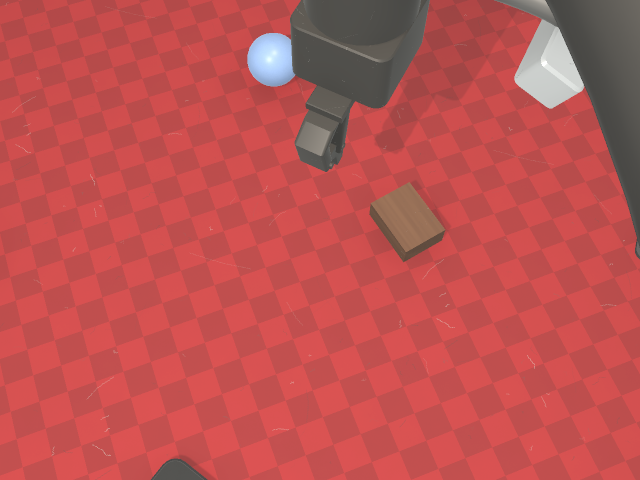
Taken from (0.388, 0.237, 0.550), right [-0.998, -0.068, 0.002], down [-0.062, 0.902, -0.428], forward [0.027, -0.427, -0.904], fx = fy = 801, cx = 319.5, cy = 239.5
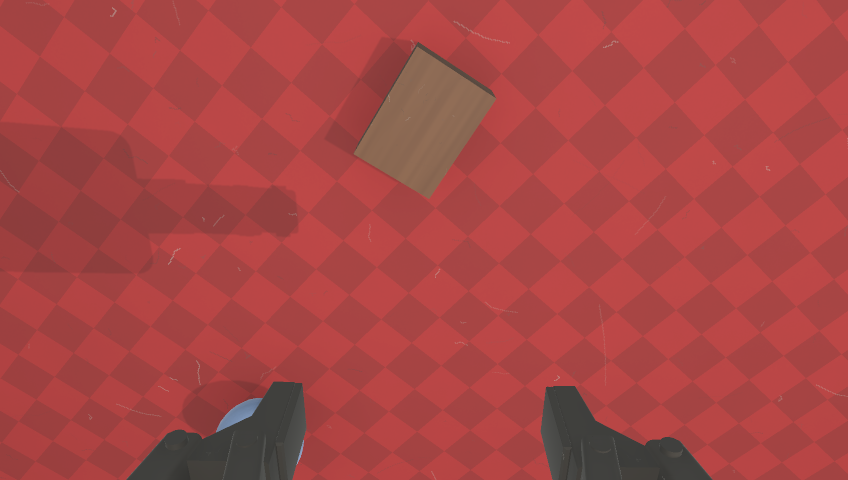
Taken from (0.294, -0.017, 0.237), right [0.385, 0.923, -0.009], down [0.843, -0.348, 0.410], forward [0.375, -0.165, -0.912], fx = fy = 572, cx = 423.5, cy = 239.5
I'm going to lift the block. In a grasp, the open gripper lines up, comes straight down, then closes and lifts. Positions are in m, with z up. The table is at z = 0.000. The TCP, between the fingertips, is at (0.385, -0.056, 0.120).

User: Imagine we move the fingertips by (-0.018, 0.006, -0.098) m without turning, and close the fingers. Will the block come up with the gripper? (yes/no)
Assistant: no

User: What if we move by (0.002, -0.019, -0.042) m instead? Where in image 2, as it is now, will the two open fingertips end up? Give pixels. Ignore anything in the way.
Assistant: (280, 342) and (465, 345)

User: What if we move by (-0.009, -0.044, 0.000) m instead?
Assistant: (140, 429) and (372, 432)
